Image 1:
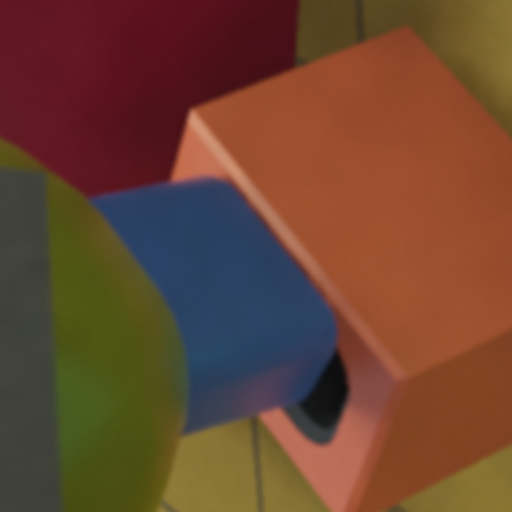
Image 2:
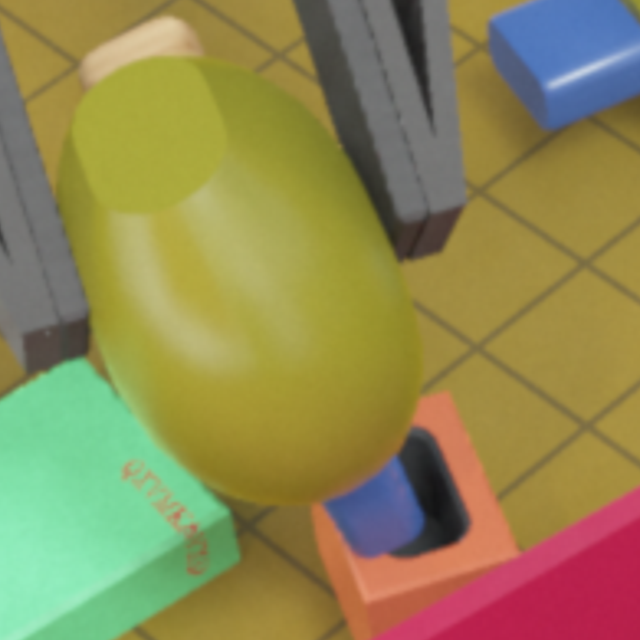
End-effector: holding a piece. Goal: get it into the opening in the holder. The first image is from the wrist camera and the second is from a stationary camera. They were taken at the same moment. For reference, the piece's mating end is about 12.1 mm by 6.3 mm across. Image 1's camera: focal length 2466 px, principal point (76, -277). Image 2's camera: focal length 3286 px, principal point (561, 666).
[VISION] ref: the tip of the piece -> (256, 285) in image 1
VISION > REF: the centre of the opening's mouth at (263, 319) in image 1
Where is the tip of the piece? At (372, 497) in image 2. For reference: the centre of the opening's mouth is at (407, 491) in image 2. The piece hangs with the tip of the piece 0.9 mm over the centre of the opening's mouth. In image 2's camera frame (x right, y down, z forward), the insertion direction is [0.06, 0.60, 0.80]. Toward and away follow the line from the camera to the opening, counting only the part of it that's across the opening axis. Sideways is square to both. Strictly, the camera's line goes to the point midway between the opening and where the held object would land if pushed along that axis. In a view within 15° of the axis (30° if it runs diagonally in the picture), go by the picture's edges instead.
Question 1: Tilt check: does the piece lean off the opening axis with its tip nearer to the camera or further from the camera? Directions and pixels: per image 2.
Further
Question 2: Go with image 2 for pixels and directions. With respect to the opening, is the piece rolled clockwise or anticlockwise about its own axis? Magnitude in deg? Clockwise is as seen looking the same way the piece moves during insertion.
0 degrees
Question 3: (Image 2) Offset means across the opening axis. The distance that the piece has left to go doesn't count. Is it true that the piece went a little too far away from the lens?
No
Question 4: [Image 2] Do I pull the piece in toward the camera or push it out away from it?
Push it out away from the camera, 0.9 mm.
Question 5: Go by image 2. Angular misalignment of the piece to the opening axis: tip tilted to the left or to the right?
Right
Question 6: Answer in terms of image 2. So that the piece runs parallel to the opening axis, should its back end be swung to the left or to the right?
Right
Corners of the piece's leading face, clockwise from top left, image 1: (216, 164), (347, 328), (298, 410), (172, 245)
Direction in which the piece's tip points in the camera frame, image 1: [0.77, -0.03, 0.64]
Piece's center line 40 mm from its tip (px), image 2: (182, 188)
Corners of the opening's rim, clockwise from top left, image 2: (344, 447), (423, 424), (471, 535), (390, 559)
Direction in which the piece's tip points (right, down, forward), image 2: [0.29, 0.50, 0.82]
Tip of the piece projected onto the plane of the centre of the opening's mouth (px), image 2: (373, 504)
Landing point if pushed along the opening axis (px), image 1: (270, 279)
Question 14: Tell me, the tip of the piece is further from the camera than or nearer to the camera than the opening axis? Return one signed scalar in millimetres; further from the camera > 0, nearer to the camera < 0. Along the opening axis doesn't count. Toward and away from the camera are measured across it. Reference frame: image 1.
-2.4
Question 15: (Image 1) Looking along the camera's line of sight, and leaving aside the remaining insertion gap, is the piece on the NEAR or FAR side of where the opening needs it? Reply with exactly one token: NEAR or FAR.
NEAR
